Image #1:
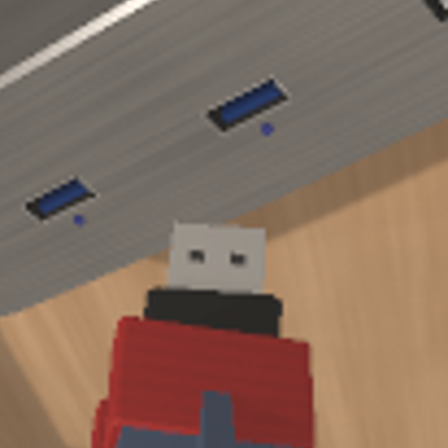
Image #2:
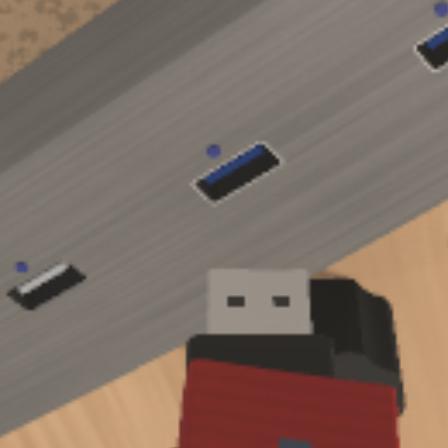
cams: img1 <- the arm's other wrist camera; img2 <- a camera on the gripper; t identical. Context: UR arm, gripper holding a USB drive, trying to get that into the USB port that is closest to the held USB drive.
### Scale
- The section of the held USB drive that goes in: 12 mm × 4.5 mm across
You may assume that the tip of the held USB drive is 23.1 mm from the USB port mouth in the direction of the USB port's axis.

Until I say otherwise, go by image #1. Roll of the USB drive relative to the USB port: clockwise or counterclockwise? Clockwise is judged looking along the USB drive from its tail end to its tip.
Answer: clockwise

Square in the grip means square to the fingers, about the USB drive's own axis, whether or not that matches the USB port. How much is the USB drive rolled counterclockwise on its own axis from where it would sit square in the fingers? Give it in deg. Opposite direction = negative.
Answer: +10.1

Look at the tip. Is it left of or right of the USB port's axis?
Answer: left

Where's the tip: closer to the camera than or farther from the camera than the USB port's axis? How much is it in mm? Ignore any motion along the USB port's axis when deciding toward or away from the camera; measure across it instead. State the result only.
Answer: farther, 2.1 mm

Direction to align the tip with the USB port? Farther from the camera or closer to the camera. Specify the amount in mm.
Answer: closer, 2.1 mm
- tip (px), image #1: [219, 235]
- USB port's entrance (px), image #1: [246, 106]
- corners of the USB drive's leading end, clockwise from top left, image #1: [174, 221], [266, 227], [264, 249], [173, 243]
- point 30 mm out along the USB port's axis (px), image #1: [236, 267]
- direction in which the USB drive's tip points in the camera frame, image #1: [0.05, -0.56, 0.83]
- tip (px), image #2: [257, 281]
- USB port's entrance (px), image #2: [237, 173]
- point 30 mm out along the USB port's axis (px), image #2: [238, 333]
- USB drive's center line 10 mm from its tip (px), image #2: [259, 341]
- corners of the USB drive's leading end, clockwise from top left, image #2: [208, 267], [307, 268], [306, 293], [208, 293]
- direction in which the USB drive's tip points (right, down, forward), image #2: [-0.05, -0.50, 0.86]
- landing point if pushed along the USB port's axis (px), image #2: [255, 161]
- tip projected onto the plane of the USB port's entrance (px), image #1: [229, 116]
